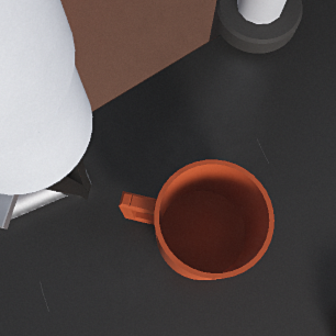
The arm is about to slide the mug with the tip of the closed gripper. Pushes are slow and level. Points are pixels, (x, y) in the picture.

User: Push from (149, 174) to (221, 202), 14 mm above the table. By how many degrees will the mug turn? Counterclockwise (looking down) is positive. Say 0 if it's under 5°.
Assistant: -44
